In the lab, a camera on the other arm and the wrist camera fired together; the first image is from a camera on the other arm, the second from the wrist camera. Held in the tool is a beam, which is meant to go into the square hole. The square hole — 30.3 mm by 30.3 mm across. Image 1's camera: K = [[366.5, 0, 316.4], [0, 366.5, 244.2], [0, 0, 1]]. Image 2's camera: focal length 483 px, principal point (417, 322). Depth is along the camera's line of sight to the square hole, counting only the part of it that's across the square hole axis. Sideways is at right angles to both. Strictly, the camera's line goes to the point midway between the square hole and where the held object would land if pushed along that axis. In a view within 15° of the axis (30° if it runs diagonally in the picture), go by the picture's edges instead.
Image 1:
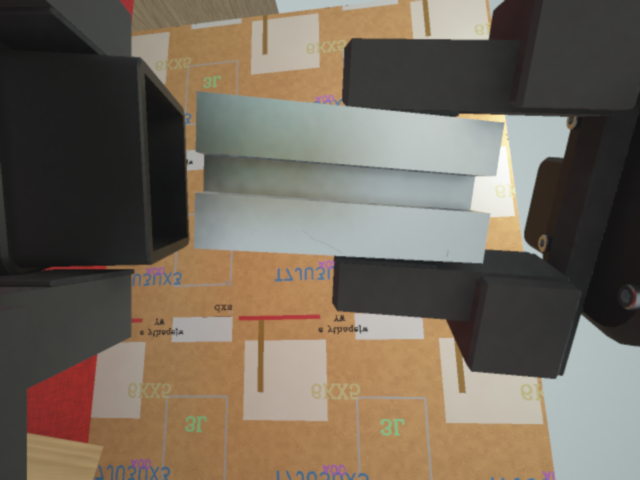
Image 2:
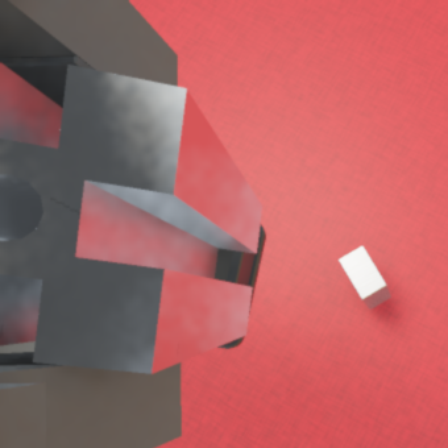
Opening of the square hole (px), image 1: (170, 172)
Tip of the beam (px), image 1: (209, 173)
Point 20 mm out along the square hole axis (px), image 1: (265, 173)
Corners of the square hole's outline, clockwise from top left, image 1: (144, 72), (183, 116), (187, 237), (152, 251)
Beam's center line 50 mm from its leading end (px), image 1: (414, 188)
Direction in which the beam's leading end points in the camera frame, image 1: [-0.99, -0.05, -0.12]
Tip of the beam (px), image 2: (185, 260)
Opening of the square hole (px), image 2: (161, 260)
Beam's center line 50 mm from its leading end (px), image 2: (69, 226)
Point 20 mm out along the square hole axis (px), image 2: (131, 245)
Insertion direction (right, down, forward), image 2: [-0.23, 0.02, 0.97]
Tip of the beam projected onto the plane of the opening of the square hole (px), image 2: (192, 265)
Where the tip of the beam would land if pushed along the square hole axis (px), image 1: (178, 172)

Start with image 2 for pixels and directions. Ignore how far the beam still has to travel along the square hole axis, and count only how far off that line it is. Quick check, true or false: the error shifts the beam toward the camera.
True

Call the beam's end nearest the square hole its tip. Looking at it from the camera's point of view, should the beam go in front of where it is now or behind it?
behind

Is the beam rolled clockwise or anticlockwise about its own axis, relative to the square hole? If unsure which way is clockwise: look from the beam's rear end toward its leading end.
Anticlockwise

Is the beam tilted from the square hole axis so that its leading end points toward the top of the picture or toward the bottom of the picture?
Up

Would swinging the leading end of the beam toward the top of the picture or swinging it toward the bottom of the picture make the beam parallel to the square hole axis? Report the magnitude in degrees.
Down, 4.2 deg

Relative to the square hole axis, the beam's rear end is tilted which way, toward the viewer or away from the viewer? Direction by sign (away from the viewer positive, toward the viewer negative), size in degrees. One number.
0.4

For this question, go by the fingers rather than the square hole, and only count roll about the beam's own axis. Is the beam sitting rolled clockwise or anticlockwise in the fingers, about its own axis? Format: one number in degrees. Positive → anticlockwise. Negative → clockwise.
-8.0
